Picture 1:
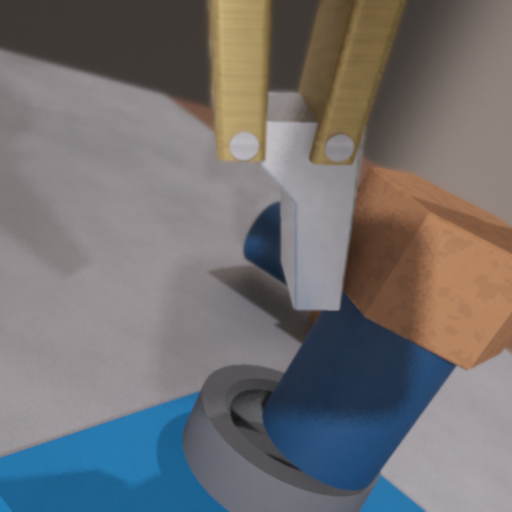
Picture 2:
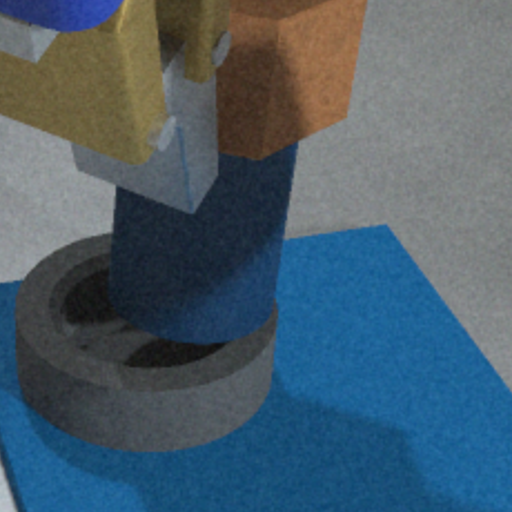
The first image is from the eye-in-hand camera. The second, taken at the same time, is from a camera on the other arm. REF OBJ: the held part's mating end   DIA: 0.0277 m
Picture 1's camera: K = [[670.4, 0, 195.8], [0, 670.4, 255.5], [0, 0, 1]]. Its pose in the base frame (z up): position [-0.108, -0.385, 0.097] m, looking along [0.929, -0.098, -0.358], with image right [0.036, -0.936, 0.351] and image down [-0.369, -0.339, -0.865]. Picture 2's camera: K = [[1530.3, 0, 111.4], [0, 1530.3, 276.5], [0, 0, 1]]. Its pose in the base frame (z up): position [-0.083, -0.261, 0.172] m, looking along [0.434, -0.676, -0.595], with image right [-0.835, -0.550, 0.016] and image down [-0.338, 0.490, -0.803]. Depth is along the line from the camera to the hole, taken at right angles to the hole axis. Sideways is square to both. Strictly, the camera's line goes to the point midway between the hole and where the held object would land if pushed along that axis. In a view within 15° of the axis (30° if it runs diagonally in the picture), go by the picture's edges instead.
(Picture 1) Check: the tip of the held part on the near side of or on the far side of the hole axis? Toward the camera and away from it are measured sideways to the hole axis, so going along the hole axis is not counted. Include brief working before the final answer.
Picture 1: lower end at x=318, y=440, hole at x=291, y=423
Picture 2: lower end at x=190, y=294, hole at x=146, y=305
Let g be the gap along the axis, d the offset away from picture 1's camera, and s the offset to the right in picture 1
s ≈ 6.9 mm
In picture 1 it looks -0.5 mm out along the axis: 0.86 g + 0.5 d - 0.01 s = -0.5
In picture 2 it looks 7.2 mm across the axis (right is positive): -0.6 d + 0.8 s = 7.2
Solving: g = 1.1 mm, d = -2.8 mm
Answer: near side

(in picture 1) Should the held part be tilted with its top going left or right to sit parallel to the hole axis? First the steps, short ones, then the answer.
Lower end at x=318, y=440
50 mm back along its center line: x=444, y=251
If it were straight, that would be at x=426, y=242
The difference has a component of 20.3 px right
At about 5.43 px/mm, that's 20.3 / 5.43 = 3.7 mm
Its top leans asin(3.7 / 50) = 4° that way, so its lower end points left
Answer: left

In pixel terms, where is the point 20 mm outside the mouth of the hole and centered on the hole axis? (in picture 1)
x=328, y=351

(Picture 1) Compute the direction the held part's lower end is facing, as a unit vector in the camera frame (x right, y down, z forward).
[-0.42, 0.83, 0.37]

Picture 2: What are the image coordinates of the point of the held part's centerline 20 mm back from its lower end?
x=202, y=190

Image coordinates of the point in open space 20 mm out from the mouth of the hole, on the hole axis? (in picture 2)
x=150, y=205

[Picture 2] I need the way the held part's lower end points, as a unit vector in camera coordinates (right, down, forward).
[-0.07, 0.83, 0.55]

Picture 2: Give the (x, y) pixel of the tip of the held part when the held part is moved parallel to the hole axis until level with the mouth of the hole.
x=190, y=300

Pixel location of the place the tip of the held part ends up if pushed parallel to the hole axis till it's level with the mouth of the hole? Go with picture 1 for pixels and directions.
x=316, y=445

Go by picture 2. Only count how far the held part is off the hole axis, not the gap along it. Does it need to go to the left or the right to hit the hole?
left

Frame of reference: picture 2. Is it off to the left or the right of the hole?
right
